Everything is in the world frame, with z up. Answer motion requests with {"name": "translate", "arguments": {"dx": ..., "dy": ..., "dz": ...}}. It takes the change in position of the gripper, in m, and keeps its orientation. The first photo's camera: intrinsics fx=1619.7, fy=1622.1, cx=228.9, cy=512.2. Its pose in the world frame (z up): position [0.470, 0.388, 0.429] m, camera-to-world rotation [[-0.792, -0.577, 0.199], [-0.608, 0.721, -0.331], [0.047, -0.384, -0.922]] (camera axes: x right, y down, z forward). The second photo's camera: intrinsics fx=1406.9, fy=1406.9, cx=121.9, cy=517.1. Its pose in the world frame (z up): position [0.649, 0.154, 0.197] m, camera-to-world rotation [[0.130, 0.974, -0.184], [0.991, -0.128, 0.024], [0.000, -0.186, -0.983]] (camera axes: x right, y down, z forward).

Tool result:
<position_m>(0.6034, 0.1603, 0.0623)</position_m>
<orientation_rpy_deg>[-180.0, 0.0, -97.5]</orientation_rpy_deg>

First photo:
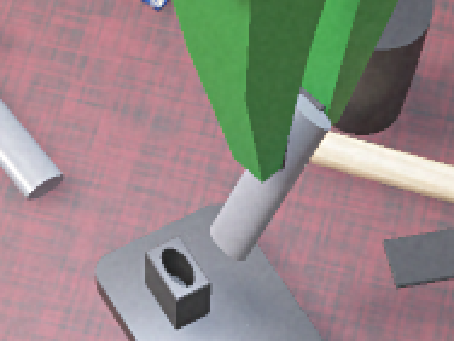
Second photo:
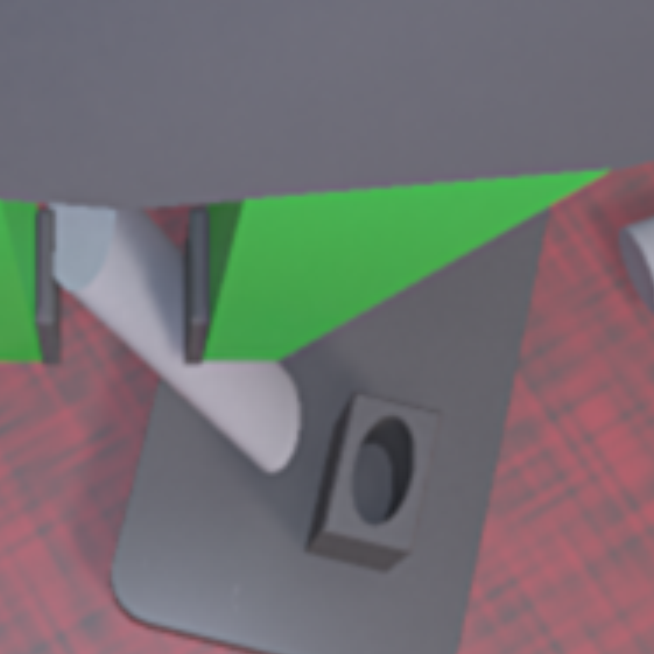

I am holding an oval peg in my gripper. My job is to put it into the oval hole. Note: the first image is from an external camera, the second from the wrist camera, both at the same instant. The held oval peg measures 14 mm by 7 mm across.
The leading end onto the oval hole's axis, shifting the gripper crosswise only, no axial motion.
{"name": "translate", "arguments": {"dx": 0.0076, "dy": 0.0133, "dz": 0.0000}}
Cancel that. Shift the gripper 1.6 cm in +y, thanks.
{"name": "translate", "arguments": {"dx": 0.0000, "dy": 0.0160, "dz": 0.0000}}
